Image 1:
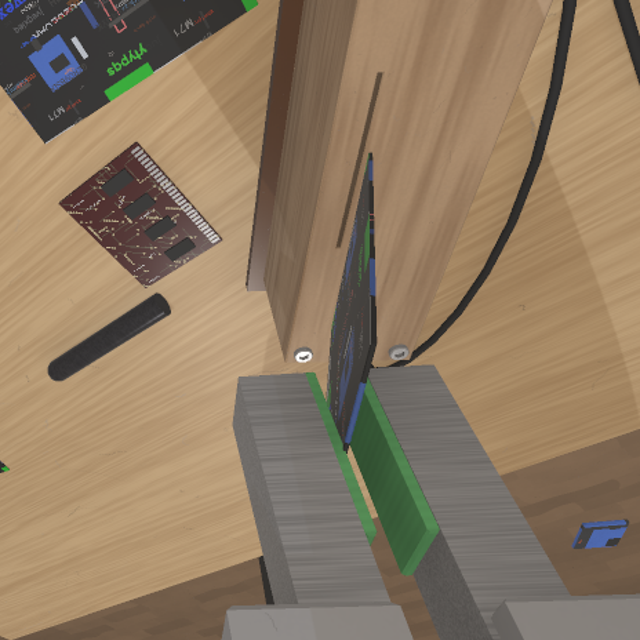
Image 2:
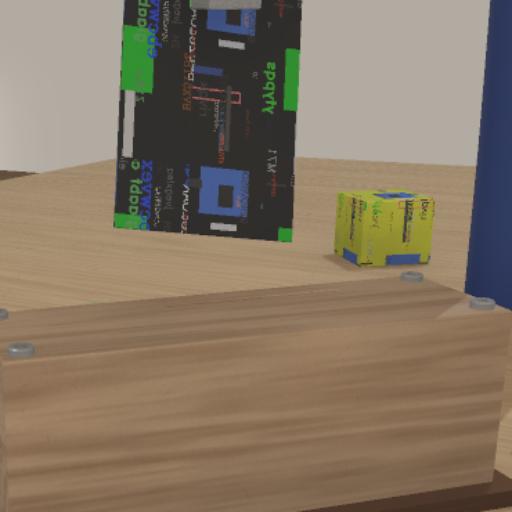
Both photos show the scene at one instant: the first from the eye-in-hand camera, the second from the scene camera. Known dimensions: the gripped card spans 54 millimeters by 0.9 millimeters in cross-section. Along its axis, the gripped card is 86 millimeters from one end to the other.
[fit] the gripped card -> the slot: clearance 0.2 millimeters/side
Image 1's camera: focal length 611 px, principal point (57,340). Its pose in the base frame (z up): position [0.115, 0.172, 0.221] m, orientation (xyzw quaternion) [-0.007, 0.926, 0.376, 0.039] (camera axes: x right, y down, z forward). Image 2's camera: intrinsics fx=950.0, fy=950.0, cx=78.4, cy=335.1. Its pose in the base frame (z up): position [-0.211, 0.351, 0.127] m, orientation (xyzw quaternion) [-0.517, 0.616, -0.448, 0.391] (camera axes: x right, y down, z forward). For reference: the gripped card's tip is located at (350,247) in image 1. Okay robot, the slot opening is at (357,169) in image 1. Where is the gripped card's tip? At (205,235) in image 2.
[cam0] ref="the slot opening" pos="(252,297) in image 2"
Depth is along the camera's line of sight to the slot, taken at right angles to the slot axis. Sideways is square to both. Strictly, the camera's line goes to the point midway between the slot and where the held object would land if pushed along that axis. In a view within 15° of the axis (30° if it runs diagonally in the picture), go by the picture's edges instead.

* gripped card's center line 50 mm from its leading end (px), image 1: (345,350)
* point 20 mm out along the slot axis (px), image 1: (378,207)
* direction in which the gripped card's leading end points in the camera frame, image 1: [0.37, -0.56, 0.74]
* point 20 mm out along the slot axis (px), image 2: (255,229)
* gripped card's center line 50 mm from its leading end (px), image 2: (212,59)
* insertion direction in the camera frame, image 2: [0.02, 0.96, 0.29]
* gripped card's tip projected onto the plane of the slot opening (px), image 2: (203,298)
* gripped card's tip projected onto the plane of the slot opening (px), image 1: (333,211)
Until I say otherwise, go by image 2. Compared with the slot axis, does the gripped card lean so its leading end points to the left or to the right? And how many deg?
left, 0.9°
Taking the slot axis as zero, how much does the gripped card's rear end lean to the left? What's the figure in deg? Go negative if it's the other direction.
-0.9
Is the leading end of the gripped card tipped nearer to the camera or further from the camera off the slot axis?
nearer
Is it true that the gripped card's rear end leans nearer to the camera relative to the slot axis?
no
